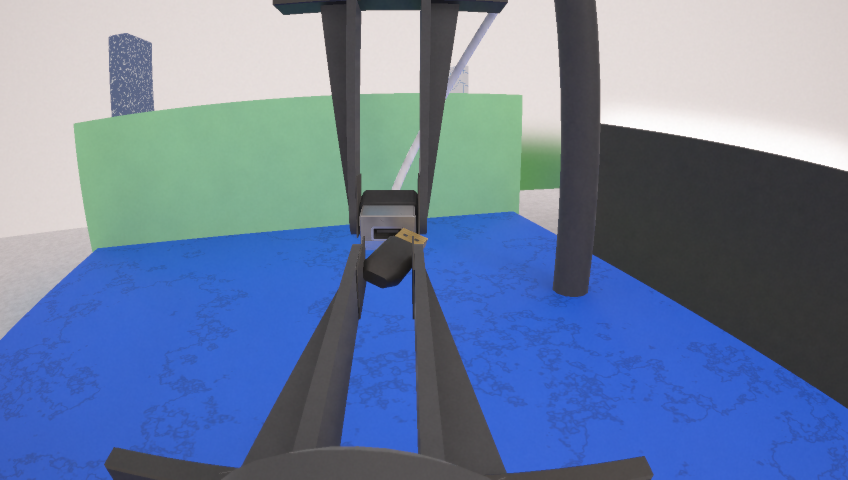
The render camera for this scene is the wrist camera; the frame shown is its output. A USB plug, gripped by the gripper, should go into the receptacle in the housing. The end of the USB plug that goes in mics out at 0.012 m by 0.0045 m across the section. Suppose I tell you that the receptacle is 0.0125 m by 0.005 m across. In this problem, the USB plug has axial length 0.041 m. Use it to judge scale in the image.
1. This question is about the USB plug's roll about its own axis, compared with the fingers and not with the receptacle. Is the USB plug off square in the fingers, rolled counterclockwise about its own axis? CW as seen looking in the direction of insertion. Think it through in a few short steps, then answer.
Across its tip, its midline runs from [402, 231] to [426, 242]
Square in the fingers, that would run from [401, 235] to [427, 239]
So it's rolled about 16° clockwise
Final answer: No
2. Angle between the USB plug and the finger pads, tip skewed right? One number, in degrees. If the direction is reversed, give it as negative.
21
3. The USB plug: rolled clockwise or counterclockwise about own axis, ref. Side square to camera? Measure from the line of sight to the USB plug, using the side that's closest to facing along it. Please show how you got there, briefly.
Across its tip, its midline runs from [402, 231] to [426, 242]
Square to the camera, that would run from [404, 227] to [424, 246]
So it's rolled about 22° counterclockwise
Final answer: Counterclockwise
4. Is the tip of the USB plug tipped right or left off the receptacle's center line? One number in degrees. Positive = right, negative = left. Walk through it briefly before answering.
Tip at [414, 237]
30 mm back along its center line: [387, 266]
If it were straight, that would be at [415, 270]
The difference has a component of 28.3 px left
At about 2.64 px/mm, that's 28.3 / 2.64 = 10.7 mm
Its back end leans asin(10.7 / 30) = 21° that way, so its tip points right
Final answer: 21
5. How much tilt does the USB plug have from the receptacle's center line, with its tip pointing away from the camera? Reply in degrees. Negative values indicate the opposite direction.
1
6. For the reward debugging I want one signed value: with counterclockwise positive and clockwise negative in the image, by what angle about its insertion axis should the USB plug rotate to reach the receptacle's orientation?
16°
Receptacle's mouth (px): [387, 233]
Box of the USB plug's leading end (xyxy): [400, 227, 428, 246]
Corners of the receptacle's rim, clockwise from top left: [373, 228], [401, 228], [401, 238], [373, 238]
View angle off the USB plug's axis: 30°
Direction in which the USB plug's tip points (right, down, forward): [0.33, -0.37, 0.87]
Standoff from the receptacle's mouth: 3.5 mm
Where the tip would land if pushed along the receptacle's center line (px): [414, 233]
